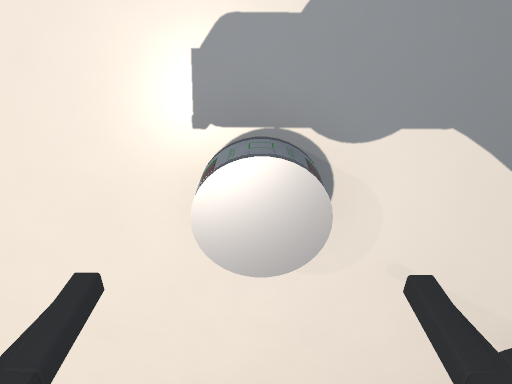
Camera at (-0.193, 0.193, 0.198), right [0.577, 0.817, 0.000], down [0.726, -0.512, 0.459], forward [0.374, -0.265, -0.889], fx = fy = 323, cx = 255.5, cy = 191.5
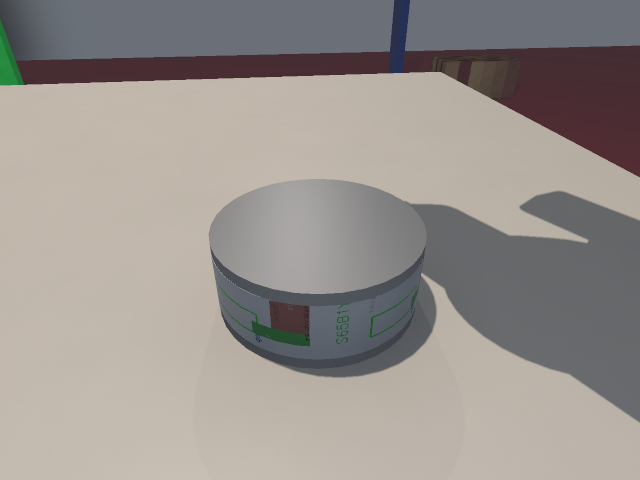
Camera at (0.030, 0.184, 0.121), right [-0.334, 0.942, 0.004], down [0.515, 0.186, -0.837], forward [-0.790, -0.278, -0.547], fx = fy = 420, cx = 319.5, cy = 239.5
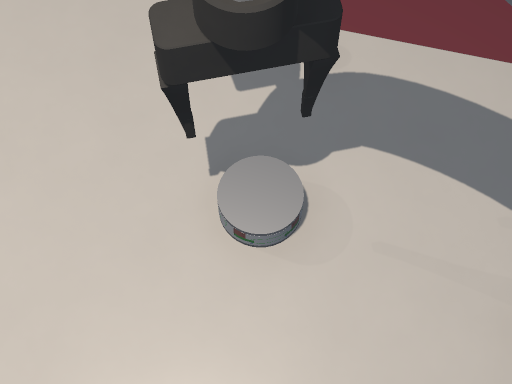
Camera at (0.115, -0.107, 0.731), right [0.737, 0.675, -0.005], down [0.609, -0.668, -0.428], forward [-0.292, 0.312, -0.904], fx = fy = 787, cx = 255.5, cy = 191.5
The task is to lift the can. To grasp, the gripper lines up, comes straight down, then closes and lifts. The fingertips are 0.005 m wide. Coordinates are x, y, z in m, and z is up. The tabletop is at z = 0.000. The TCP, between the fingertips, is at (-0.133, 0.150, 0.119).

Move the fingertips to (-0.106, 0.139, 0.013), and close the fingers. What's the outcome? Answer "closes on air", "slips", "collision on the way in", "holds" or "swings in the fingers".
holds

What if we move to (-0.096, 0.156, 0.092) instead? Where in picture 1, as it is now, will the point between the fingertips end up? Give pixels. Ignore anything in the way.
(315, 285)

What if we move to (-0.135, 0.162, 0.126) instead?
(282, 276)

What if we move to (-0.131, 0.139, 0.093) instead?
(235, 252)

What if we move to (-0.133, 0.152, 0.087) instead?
(257, 224)
